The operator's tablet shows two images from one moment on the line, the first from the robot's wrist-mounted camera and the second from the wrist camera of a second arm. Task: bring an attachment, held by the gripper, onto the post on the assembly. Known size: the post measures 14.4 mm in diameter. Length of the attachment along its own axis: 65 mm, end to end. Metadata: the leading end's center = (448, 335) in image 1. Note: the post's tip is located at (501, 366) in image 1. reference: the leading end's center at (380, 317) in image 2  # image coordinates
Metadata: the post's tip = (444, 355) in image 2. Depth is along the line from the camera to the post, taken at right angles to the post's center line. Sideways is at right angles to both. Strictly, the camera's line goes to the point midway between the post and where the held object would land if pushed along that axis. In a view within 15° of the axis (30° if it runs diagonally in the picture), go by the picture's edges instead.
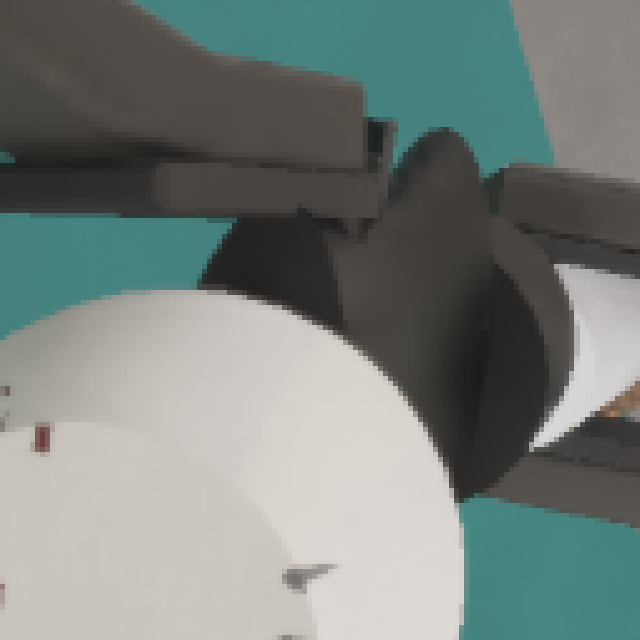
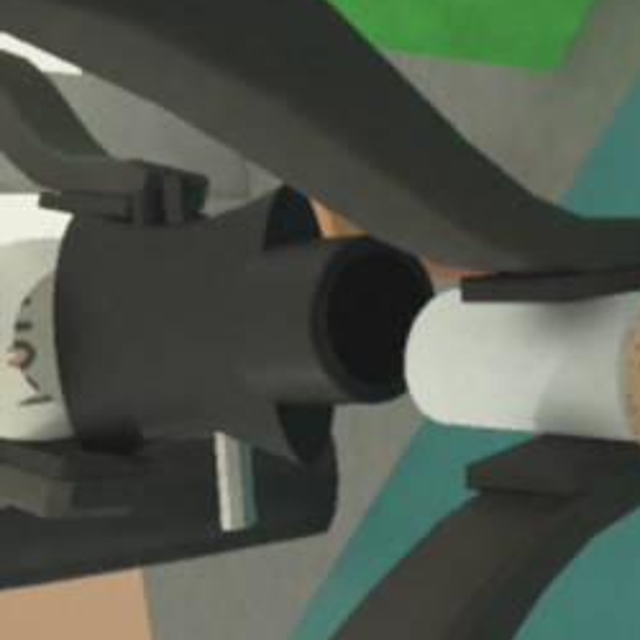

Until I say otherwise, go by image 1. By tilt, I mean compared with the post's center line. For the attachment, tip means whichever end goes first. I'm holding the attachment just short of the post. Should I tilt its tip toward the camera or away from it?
Toward the camera.
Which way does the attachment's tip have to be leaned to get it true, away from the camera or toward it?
Toward
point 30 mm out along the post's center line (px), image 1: (374, 430)
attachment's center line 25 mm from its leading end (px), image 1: (355, 417)
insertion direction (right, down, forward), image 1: [0.19, -0.08, 0.98]
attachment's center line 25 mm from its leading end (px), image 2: (220, 327)
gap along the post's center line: 11.2 mm
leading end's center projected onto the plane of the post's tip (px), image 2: (454, 320)
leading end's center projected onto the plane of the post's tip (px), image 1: (490, 318)
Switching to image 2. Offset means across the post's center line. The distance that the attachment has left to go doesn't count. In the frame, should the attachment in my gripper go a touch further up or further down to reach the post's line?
down
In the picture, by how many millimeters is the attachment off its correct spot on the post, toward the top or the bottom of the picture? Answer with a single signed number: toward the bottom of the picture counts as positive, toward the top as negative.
-3.8 mm
